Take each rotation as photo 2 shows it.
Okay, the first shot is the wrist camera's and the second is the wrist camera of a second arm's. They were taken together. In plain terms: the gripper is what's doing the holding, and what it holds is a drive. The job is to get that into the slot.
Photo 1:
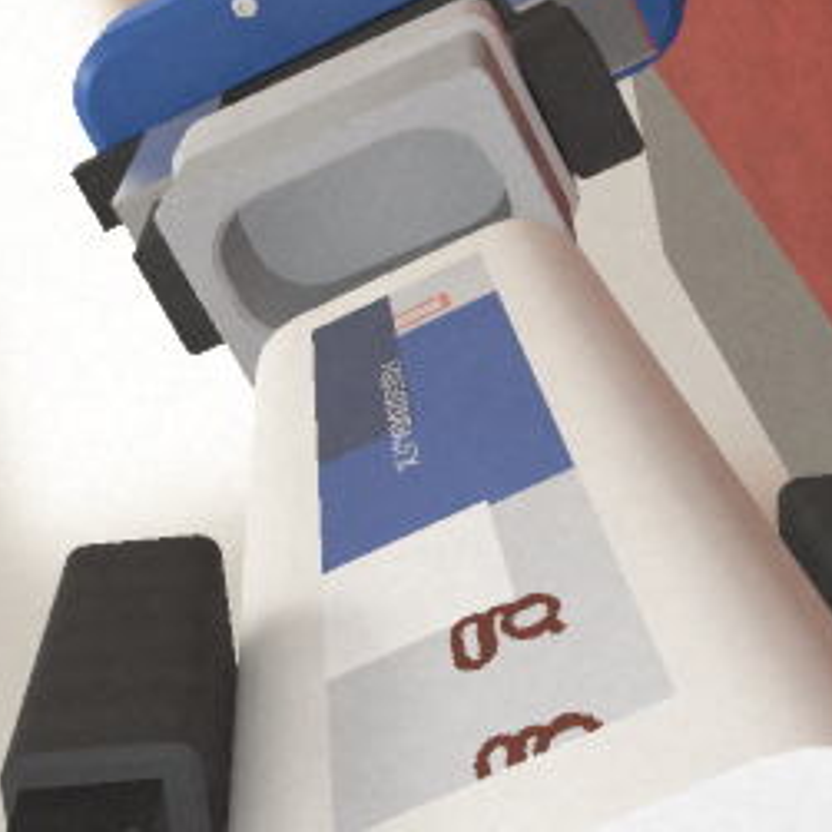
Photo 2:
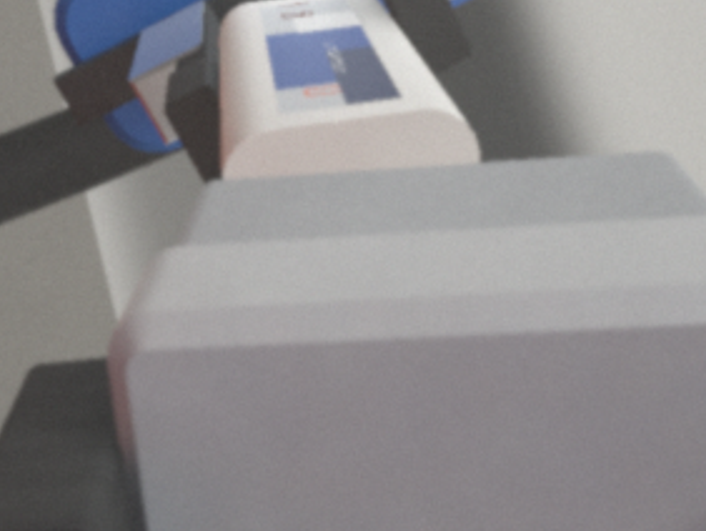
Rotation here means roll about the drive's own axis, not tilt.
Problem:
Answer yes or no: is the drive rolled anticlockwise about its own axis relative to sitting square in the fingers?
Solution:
No
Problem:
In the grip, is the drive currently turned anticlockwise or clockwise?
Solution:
Clockwise
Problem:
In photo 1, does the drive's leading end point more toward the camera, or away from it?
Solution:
Away
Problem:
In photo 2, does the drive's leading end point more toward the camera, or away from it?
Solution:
Toward
